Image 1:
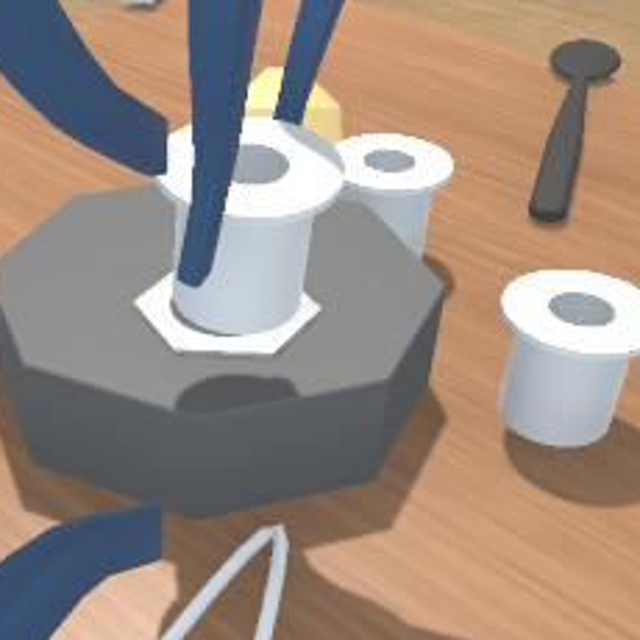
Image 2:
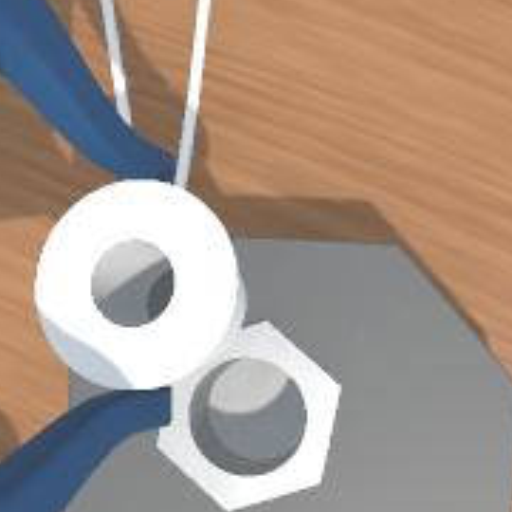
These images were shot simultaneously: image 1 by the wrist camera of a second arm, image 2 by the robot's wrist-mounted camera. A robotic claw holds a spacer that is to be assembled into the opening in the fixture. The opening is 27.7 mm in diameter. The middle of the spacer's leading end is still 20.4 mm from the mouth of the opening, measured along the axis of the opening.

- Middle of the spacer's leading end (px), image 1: [236, 294]
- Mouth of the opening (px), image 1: [226, 304]
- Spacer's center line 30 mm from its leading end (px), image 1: [248, 170]
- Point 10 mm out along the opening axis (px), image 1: [228, 269]
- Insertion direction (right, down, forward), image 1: [0.03, 0.77, 0.64]
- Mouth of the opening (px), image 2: [247, 417]
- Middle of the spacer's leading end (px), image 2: [181, 303]
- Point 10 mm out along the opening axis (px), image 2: [241, 421]
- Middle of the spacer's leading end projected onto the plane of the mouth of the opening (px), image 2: [199, 307]
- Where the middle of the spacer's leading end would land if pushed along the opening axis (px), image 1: [232, 371]
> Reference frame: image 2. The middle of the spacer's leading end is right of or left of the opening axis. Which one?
Left
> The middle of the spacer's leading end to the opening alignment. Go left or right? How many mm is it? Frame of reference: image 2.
Right, 11.2 mm
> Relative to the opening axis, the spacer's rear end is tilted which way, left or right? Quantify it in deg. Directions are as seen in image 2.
Left, 4°
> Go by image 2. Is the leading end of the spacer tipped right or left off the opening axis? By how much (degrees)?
Right, 4°
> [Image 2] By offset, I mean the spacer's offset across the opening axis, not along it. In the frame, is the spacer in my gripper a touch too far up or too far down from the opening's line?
up
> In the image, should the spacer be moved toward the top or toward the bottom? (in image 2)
Bottom
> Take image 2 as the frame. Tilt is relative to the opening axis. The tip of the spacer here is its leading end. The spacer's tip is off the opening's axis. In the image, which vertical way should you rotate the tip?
Up
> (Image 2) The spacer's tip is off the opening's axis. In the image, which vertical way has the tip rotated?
Down
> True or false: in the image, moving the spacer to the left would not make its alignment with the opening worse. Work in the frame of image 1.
True
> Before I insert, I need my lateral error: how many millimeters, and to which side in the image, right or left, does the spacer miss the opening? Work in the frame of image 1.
2.1 mm, right
